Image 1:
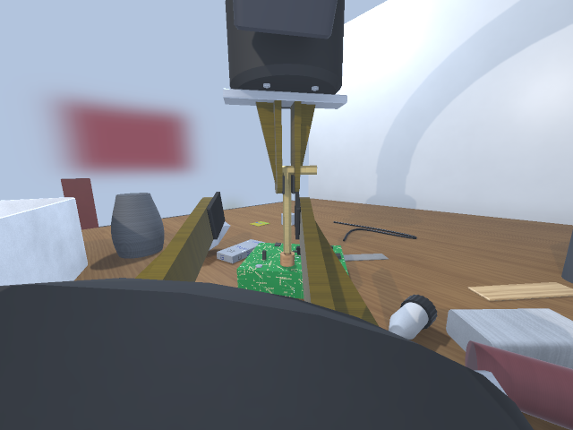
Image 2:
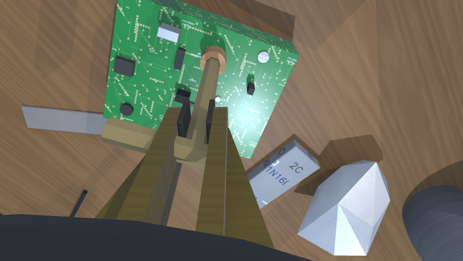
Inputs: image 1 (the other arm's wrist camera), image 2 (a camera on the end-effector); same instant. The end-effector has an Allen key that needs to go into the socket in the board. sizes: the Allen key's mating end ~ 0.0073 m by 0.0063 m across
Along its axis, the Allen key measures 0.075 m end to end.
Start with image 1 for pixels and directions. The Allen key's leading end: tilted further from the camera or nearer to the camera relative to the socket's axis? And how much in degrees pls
Nearer, 1 deg
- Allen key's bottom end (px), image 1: x=287, y=252
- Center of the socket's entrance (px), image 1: x=287, y=253
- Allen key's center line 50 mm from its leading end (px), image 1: x=286, y=195
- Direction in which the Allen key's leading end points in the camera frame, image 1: [0.01, 0.98, 0.18]
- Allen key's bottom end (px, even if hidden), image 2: x=212, y=65
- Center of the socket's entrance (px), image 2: x=212, y=64
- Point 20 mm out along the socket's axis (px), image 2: x=209, y=80
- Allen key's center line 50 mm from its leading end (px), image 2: x=201, y=116
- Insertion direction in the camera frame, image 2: [0.00, -0.54, 0.84]
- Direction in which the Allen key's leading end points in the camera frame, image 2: [0.00, -0.55, 0.84]
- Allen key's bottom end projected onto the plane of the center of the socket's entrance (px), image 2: x=212, y=64
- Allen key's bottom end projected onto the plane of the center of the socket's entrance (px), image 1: x=287, y=253
